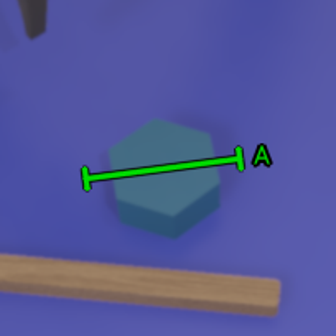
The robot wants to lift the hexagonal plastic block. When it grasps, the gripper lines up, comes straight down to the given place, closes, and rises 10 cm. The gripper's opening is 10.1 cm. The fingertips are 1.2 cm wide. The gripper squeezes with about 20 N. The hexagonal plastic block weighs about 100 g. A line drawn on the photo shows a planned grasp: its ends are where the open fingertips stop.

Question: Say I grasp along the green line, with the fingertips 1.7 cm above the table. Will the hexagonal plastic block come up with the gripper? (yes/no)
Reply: yes
